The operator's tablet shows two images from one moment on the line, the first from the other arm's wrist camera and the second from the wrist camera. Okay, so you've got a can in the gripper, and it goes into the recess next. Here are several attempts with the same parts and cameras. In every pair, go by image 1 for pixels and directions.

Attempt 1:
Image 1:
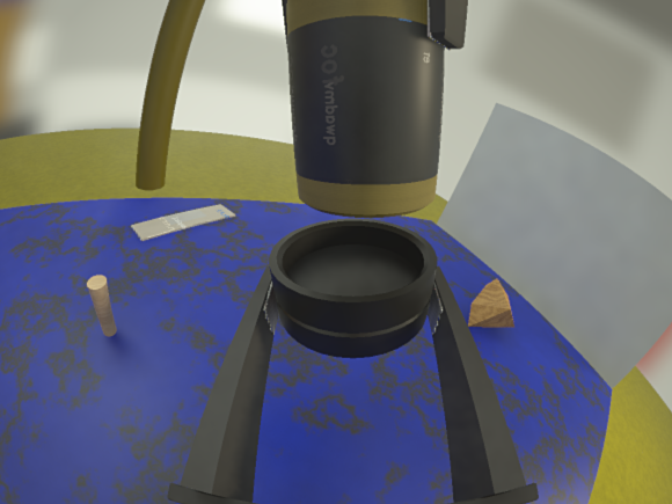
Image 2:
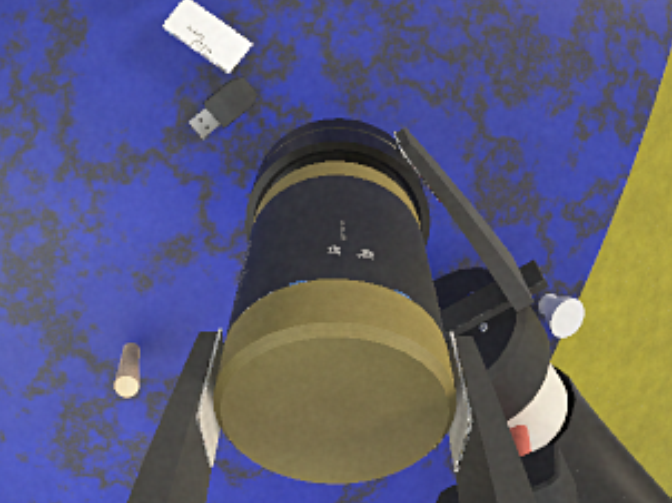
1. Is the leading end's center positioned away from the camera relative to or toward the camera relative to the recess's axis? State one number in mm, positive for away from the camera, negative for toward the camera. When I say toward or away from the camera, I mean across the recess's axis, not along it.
+8
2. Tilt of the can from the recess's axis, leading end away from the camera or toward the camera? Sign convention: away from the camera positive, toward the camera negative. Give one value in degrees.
+2
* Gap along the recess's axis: 22 mm

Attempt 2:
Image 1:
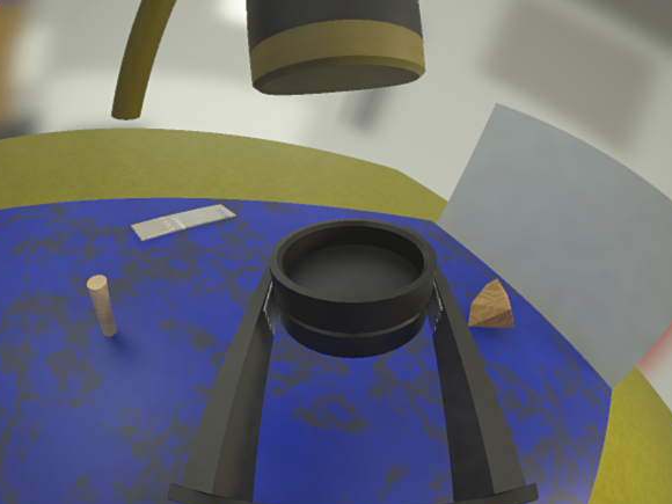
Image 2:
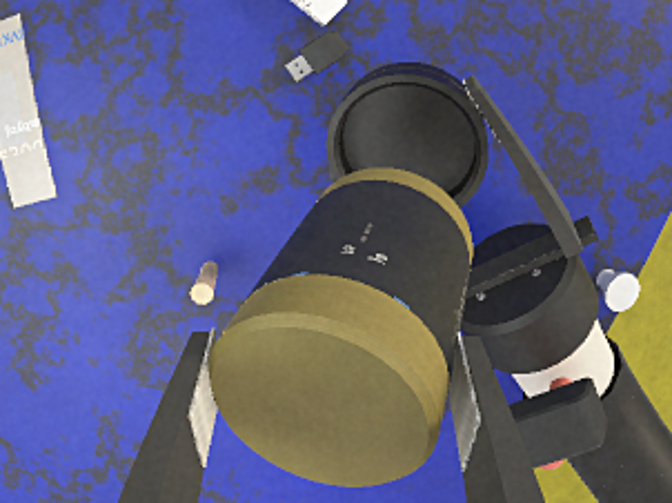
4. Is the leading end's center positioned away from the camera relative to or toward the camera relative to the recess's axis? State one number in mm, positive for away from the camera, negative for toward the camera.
-6
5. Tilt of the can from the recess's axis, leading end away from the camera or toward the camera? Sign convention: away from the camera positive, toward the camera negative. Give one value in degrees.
-4
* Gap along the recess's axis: 66 mm
